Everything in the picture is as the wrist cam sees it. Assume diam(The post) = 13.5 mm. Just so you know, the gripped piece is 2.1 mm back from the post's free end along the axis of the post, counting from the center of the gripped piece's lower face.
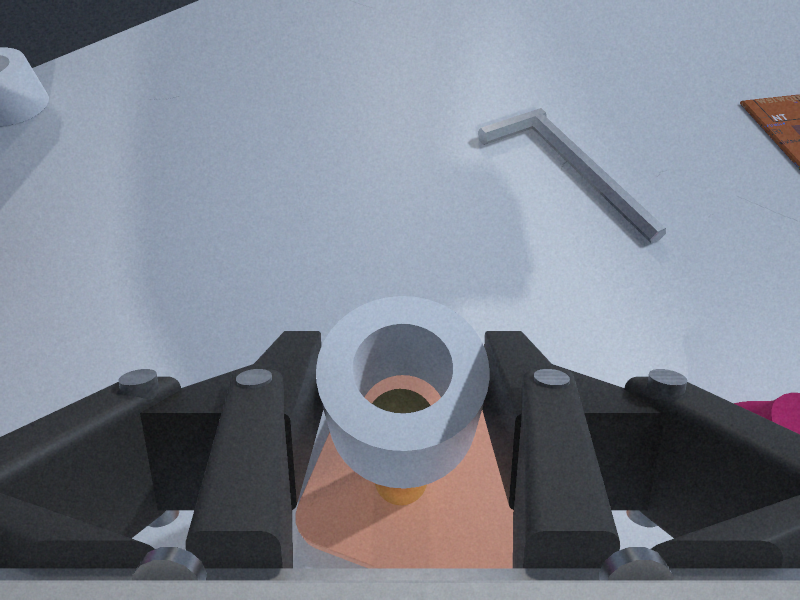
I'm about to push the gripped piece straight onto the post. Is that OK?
Yes. It's lined up and straight, so guide it straight on.
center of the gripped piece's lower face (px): (402, 413)
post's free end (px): (400, 420)
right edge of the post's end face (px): (434, 419)
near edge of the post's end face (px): (400, 453)
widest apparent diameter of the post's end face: 68 px
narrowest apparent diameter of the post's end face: 65 px
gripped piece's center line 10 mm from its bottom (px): (402, 390)
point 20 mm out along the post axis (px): (400, 372)
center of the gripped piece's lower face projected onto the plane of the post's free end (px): (402, 418)
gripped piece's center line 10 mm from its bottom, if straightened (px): (402, 390)
